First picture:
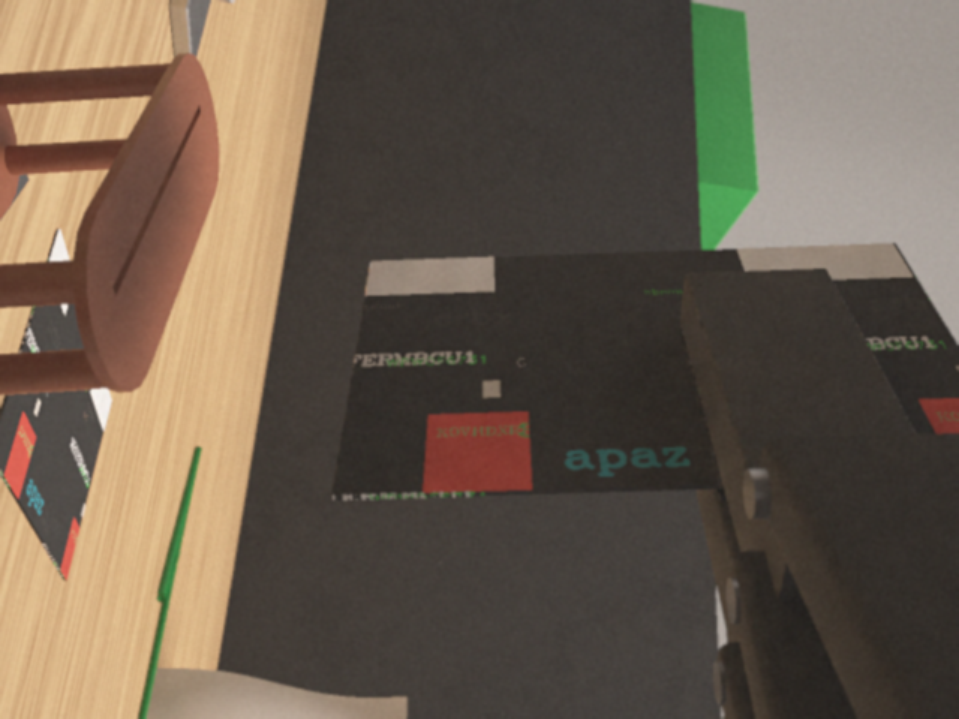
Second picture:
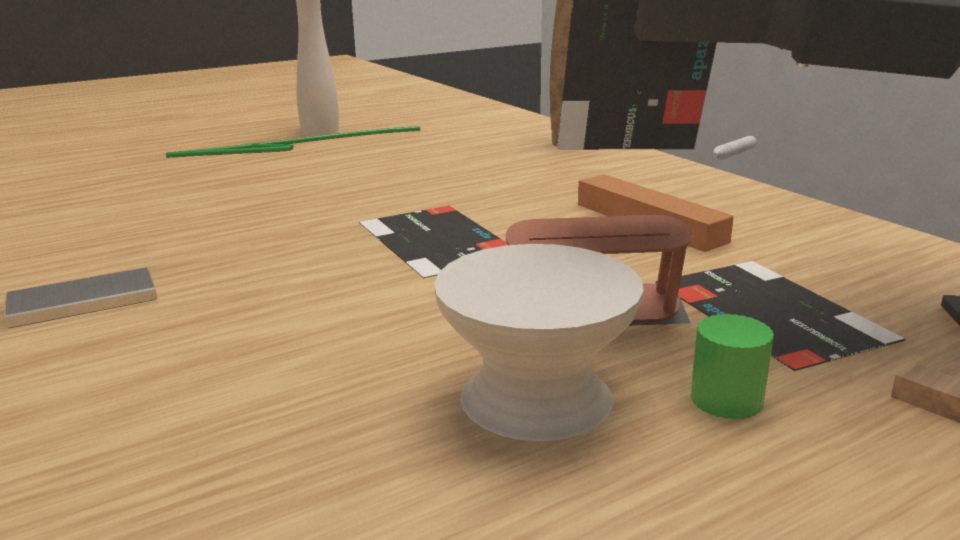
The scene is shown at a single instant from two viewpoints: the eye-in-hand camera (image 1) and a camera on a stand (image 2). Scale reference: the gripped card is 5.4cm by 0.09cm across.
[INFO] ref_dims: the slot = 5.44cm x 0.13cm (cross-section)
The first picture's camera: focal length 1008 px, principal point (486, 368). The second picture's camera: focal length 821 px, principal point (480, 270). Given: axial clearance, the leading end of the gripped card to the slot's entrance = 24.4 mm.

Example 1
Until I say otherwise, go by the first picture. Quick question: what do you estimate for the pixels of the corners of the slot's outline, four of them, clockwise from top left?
(198, 106), (200, 114), (117, 291), (114, 282)
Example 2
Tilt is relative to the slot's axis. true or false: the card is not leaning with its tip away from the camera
false
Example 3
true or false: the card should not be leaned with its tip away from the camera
true
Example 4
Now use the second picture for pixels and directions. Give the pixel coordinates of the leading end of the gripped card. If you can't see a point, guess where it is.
(626, 149)
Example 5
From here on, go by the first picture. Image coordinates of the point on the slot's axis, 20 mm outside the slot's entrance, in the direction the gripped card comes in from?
(306, 177)
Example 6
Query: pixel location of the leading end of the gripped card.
(353, 363)
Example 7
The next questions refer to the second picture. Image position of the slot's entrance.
(599, 236)
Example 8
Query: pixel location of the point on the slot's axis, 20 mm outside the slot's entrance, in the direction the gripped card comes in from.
(604, 191)
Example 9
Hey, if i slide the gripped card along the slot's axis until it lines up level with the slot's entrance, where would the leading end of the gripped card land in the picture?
(619, 202)
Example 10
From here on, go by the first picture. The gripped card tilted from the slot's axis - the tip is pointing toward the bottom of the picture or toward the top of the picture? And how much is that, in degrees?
1.5 degrees up
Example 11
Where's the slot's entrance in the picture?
(163, 185)
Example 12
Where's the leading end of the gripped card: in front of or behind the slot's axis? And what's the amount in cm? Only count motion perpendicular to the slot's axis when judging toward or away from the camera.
0.16 cm behind
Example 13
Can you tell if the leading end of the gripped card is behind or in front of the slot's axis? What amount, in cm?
0.16 cm behind
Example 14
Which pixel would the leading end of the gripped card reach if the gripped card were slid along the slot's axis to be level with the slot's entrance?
(184, 373)
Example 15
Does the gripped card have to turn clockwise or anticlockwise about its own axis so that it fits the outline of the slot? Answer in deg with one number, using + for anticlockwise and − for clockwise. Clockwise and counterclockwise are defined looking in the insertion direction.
-0.6
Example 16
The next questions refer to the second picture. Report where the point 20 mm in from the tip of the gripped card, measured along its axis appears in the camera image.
(633, 101)
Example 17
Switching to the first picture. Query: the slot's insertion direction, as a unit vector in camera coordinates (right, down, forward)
[-1.00, 0.06, 0.00]
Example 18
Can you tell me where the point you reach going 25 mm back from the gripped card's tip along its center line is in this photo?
(527, 358)
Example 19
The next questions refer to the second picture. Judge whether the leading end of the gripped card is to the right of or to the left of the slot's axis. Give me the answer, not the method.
right
